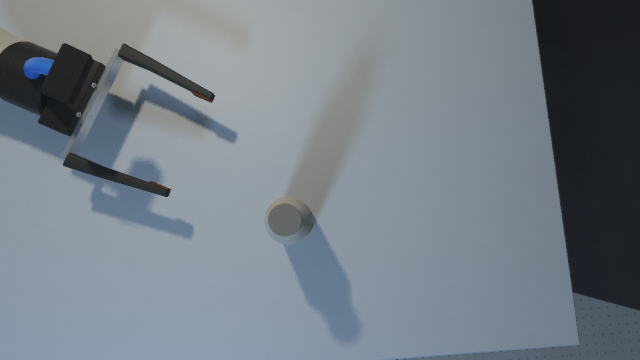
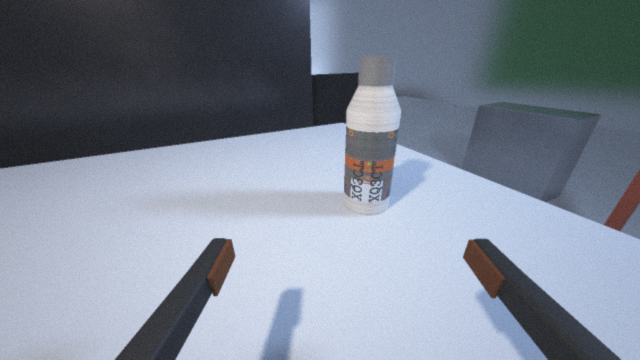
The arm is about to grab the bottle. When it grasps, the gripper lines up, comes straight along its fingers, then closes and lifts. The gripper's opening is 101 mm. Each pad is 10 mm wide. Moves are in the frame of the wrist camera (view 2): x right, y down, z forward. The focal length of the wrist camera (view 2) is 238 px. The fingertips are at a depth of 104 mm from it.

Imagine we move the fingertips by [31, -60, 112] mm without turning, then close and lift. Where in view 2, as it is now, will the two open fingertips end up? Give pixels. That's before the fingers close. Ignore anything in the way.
[311, 147] and [423, 146]

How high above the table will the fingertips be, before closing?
61 mm

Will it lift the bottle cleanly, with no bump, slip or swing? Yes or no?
Yes
